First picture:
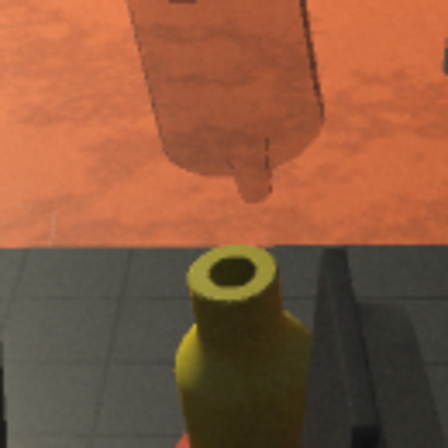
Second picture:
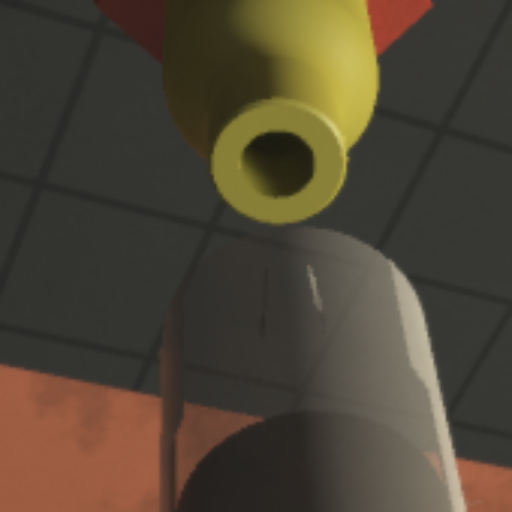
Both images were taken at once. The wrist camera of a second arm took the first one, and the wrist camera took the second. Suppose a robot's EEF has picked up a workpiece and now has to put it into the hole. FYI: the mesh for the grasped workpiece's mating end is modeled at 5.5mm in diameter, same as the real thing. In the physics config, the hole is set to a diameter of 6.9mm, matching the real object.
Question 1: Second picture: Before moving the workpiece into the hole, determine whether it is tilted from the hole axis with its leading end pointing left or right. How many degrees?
0 deg
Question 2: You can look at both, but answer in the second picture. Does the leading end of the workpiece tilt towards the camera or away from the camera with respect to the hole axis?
Away
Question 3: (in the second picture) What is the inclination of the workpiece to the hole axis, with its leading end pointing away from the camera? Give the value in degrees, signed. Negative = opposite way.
3
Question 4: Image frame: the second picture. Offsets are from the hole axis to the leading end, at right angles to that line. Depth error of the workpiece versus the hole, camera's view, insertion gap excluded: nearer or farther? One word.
farther
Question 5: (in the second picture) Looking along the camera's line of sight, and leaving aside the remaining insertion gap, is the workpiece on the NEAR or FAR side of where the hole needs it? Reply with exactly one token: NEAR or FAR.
FAR
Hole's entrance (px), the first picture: (232, 272)
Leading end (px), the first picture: (255, 193)
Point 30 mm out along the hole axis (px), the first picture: (204, 95)
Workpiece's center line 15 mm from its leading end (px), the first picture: (237, 104)
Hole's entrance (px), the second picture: (277, 164)
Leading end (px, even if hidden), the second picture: (288, 279)
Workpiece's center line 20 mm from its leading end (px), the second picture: (300, 399)
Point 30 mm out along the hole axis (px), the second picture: (292, 343)
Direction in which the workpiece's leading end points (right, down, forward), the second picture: [-0.11, -0.56, 0.82]
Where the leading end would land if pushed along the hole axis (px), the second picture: (283, 213)
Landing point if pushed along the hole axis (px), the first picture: (265, 258)
